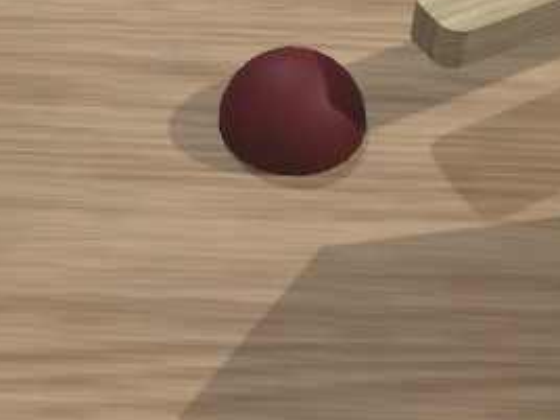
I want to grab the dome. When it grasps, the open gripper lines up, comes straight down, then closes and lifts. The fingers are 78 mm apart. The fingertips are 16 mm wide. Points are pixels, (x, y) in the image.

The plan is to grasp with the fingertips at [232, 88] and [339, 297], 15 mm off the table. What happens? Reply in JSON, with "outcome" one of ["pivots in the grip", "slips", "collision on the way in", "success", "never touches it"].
{"outcome": "collision on the way in"}
